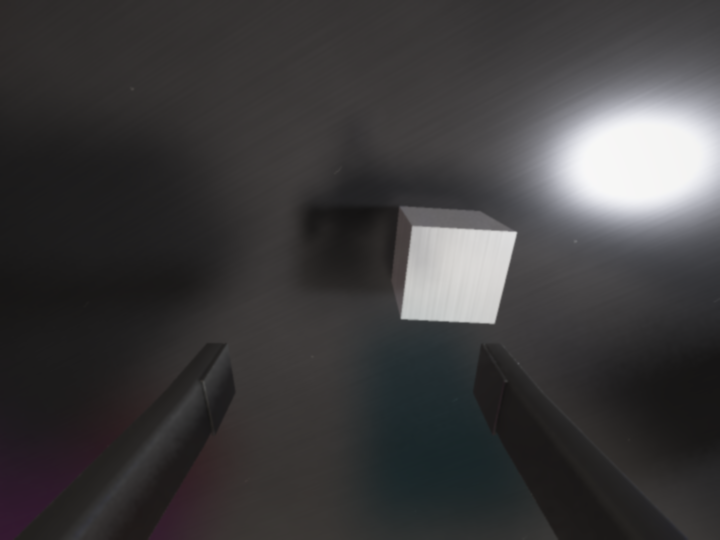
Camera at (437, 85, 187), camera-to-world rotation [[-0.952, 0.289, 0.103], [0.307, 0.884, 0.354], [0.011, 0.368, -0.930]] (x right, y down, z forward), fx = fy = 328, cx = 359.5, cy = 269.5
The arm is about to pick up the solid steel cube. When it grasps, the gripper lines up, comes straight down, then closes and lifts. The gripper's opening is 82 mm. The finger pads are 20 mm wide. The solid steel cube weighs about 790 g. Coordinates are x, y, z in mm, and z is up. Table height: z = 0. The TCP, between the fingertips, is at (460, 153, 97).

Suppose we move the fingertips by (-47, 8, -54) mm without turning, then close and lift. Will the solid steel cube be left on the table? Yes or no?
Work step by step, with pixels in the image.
Open fingertips: (367, 282) and (536, 282)
Their height above the table: 43 mm
Way in: clear.
The fingers overlap it by 4 mm from their tips.
Width at the pads: 47 mm
Once gripped, the pads press on it head-on.
Weight: about 790 g
Center of mass: (443, 260), 4 mm horizontally from the middle of where it's gripped
The pads can hold that.
Answer: No
